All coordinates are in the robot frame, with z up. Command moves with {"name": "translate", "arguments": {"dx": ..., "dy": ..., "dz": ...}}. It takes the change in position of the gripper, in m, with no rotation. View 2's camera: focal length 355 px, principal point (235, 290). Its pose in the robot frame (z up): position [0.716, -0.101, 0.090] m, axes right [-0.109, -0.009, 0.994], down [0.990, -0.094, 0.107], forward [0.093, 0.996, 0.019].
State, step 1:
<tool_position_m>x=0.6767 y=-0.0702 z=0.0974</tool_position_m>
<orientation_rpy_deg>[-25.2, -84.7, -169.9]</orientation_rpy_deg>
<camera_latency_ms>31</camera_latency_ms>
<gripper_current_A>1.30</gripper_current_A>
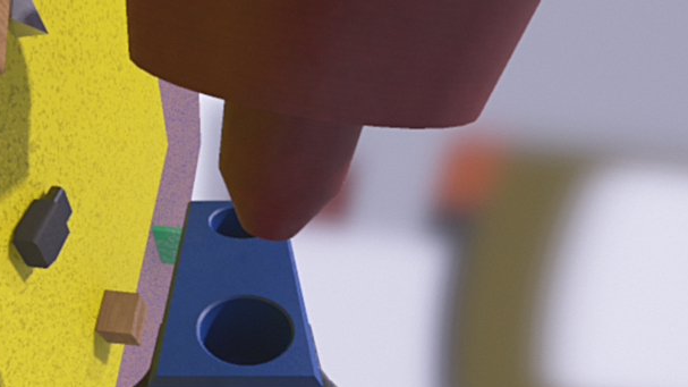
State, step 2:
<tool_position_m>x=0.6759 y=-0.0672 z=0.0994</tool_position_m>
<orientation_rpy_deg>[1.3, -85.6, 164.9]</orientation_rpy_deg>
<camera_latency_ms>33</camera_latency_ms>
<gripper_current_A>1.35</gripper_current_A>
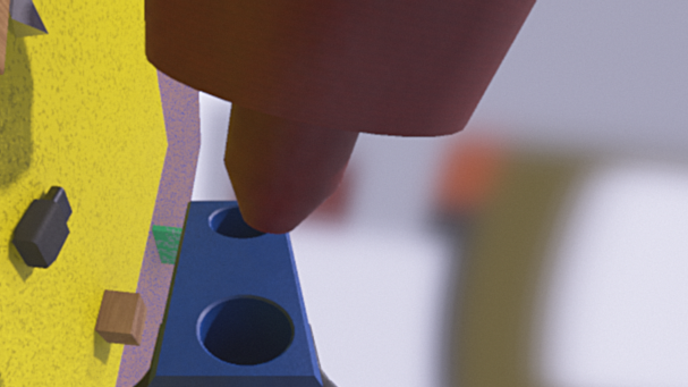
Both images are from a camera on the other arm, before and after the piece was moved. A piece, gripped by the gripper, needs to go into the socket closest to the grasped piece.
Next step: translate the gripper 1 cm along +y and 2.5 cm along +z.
{"name": "translate", "arguments": {"dx": 0.0000, "dy": 0.0100, "dz": 0.0250}}

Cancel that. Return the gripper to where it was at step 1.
{"name": "translate", "arguments": {"dx": 0.0008, "dy": -0.0030, "dz": -0.0020}}
